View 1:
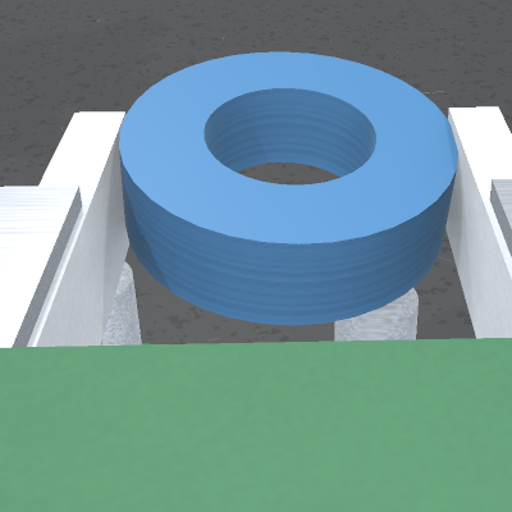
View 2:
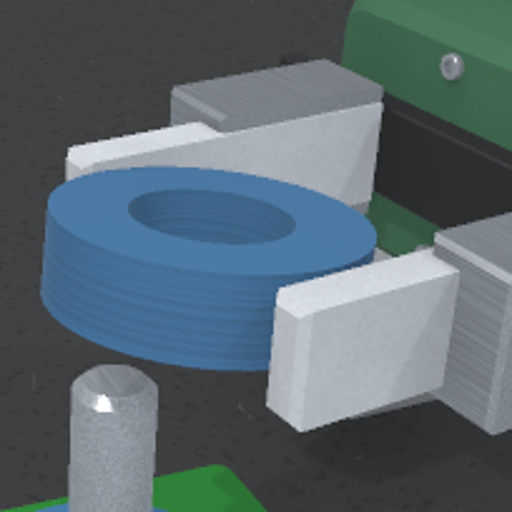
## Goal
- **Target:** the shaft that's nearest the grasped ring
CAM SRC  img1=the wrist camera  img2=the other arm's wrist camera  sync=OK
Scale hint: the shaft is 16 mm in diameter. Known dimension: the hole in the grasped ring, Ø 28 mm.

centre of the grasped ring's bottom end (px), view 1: (286, 209)
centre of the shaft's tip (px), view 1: (377, 289)
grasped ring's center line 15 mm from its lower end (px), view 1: (290, 137)
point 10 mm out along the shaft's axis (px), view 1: (378, 246)
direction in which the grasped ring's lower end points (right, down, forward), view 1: [-0.06, 0.83, 0.56]
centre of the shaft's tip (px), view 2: (115, 380)
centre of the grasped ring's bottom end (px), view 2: (200, 304)
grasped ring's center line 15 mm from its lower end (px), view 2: (211, 221)
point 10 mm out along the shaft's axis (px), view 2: (117, 333)
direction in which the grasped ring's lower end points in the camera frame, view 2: [-0.08, 0.92, 0.39]
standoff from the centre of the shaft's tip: 22.4 mm
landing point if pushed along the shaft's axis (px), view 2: (192, 415)
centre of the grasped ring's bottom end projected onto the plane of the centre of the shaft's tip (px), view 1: (288, 311)

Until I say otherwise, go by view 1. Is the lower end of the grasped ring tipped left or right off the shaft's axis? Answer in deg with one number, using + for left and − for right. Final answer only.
4

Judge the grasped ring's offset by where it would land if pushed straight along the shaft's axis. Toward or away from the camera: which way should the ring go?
Away from the camera

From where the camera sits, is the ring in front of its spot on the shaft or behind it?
in front

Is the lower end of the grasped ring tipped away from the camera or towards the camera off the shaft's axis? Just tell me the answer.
away
